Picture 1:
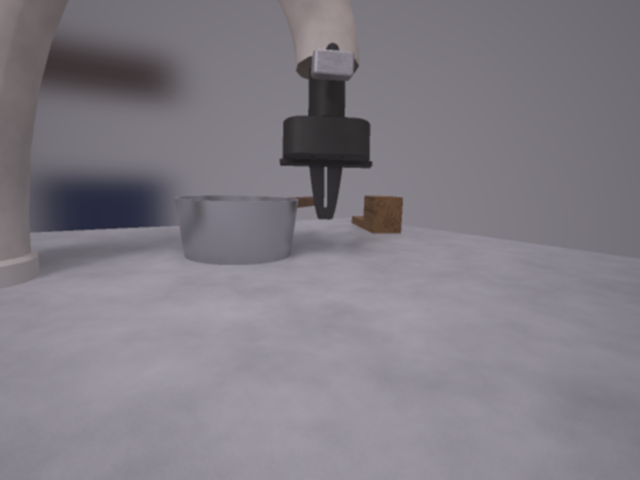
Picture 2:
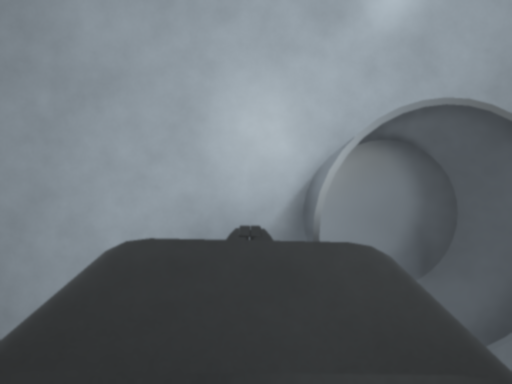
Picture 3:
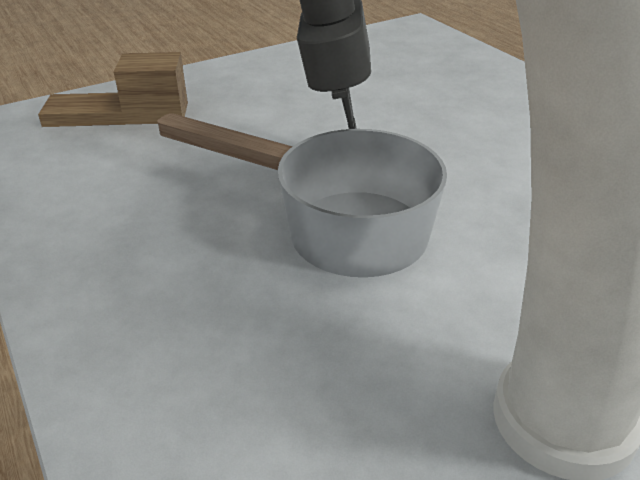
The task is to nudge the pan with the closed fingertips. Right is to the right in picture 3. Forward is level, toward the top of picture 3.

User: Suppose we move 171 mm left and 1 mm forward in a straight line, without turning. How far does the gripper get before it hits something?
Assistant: About 134 mm
